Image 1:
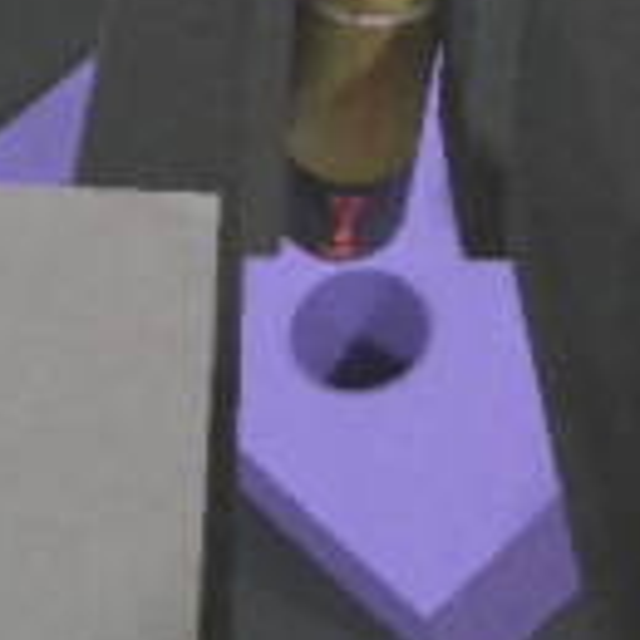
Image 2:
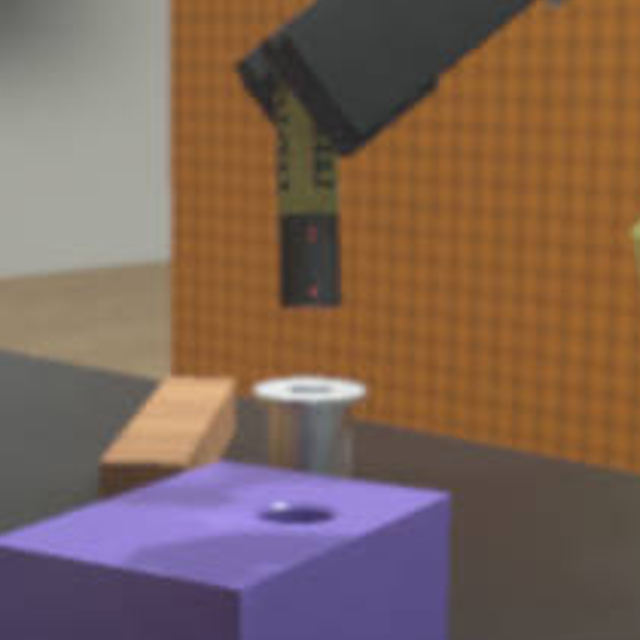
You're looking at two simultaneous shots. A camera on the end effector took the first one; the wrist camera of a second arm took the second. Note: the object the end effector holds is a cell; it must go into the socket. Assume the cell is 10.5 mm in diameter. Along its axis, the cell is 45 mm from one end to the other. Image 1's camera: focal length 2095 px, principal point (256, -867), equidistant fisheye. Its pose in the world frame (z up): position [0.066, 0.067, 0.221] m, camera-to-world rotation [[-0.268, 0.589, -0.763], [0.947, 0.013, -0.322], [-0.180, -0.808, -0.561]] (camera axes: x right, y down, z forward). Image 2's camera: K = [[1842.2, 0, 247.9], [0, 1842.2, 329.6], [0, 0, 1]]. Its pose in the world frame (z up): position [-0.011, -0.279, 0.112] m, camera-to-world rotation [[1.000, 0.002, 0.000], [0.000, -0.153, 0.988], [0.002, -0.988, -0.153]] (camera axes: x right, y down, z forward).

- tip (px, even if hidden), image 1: (340, 205)
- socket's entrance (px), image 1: (357, 325)
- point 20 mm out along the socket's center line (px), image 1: (324, 240)
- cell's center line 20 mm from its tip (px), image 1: (355, 92)
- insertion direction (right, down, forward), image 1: [0.18, 0.81, 0.56]
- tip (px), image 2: (311, 308)
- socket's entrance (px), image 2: (295, 513)
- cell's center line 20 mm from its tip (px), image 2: (308, 189)
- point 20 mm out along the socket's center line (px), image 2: (296, 396)
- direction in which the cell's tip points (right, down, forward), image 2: [0.02, 1.00, -0.05]
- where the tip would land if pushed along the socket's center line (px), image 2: (309, 506)
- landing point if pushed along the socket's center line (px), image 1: (395, 356)

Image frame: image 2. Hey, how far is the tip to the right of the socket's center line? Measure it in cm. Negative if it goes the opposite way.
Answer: 0.24

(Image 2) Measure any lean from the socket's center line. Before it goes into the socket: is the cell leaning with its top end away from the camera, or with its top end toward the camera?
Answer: away

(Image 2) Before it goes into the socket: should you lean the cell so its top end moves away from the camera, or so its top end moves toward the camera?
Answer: toward

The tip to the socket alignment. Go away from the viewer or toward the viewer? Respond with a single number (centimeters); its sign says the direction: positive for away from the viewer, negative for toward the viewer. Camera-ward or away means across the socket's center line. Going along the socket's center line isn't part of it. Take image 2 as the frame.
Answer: -0.43

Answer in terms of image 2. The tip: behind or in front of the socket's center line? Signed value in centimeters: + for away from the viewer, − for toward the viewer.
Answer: 0.43

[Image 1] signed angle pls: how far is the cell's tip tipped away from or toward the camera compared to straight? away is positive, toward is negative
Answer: +5°
